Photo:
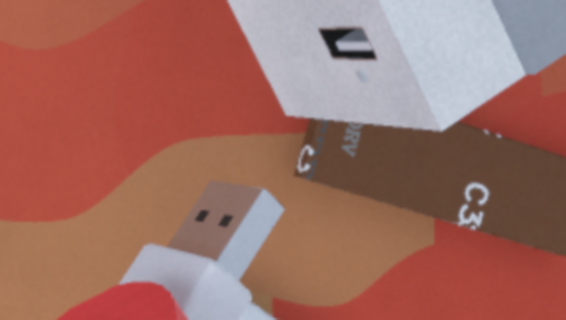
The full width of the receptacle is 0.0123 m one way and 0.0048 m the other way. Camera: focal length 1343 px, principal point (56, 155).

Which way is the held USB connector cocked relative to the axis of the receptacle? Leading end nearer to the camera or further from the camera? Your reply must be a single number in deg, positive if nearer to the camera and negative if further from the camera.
0
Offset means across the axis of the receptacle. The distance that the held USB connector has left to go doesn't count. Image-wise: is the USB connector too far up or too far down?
Too far down
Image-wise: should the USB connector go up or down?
Up
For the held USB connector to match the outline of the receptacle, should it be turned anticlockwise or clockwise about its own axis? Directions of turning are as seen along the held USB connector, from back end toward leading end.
anticlockwise
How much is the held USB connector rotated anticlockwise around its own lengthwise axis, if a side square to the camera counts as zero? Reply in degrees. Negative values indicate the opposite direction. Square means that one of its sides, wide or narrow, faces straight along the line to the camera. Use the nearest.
-34
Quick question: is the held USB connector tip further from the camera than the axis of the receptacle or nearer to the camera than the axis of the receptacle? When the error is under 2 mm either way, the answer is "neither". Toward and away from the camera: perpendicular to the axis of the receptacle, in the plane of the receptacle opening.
nearer
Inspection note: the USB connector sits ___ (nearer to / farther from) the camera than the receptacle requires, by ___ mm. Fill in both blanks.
Nearer to, 7 mm
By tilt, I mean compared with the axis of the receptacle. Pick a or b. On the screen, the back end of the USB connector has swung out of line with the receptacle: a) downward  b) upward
a
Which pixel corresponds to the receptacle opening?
(347, 43)
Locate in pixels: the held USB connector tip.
(247, 193)
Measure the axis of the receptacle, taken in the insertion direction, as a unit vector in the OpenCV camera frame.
[0.83, -0.52, 0.22]
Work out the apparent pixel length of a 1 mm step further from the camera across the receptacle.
3.1
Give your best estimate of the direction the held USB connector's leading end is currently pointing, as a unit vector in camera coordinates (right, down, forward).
[0.56, -0.80, 0.23]
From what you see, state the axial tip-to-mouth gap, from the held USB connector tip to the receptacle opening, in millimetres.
27
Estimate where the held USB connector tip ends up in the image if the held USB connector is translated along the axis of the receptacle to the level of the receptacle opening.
(406, 88)
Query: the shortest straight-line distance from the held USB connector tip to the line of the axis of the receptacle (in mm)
12
